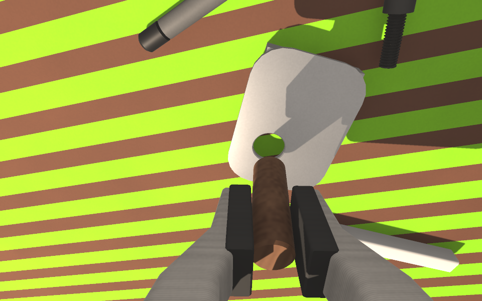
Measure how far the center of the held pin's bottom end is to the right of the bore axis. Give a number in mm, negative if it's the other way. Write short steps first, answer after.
Leading end at (269, 168), bore at (268, 147)
Gap along the axis ≈ 10.7 mm
Pushed straight in, it lands at (268, 153)
Its miss has a component of 0.4 px to the left
Scale that way ≈ 2.38 px/mm
Offset = 0.4 / 2.38 = 0.2 mm
So: -0.2
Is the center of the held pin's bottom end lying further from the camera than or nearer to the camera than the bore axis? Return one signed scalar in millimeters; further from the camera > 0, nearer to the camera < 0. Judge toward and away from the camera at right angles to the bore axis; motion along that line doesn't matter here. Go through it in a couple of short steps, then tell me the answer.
Leading end at (269, 168), bore at (268, 147)
Gap along the axis ≈ 10.7 mm
Pushed straight in, it lands at (268, 153)
Its miss has a component of 6.1 px further from the camera
Scale that way ≈ 2.0 px/mm
Offset = 6.1 / 2.0 = 3.0 mm
So: 3.0
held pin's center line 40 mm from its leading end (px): (272, 254)
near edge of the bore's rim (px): (268, 133)
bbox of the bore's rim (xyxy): [253, 133, 284, 160]
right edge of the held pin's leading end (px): (283, 168)
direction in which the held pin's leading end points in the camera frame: [0.06, -0.53, 0.84]
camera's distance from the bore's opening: 11.9 cm
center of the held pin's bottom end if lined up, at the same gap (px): (269, 162)
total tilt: 0°
